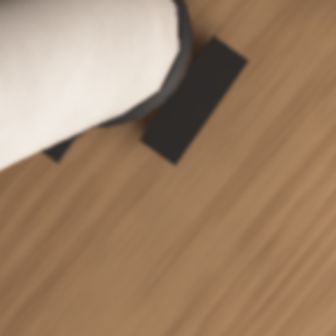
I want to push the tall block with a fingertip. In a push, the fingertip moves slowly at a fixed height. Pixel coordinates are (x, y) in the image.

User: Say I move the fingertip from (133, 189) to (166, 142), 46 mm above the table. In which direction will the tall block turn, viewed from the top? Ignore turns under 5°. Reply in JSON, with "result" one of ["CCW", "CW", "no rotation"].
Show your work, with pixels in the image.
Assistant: In the image, it goes mostly up.
The center of mass is at (195, 100).
The push's line passes through the center of mass.
Pushing up, through the center of mass, slides it with almost no turn.
Answer: {"result": "no rotation"}
